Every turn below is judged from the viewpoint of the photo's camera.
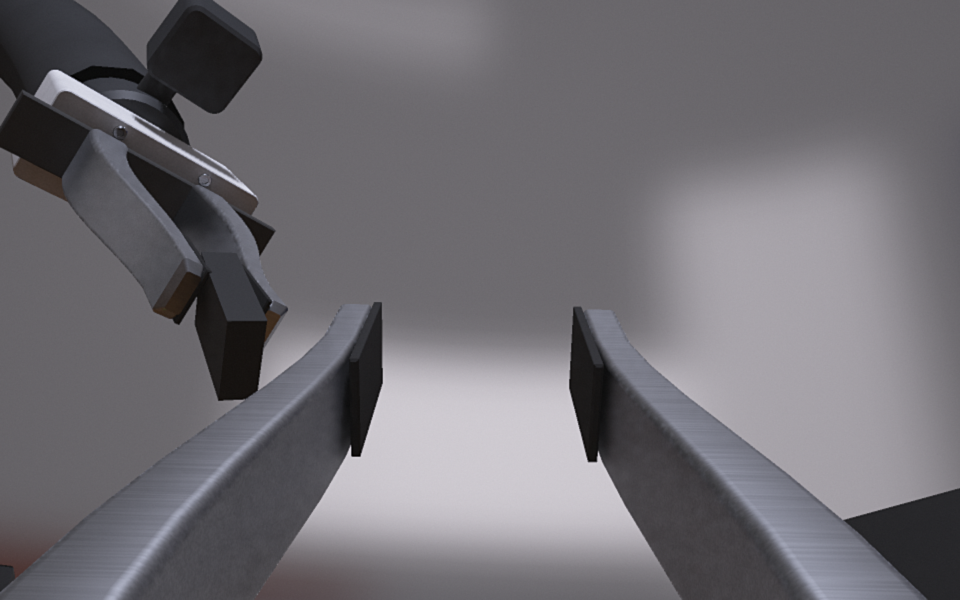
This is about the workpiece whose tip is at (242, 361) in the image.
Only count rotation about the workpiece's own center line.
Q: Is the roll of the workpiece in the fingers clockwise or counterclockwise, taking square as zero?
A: counterclockwise
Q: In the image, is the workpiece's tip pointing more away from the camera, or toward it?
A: toward
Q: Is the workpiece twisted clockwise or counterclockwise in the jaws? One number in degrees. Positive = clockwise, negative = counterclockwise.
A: -26.8
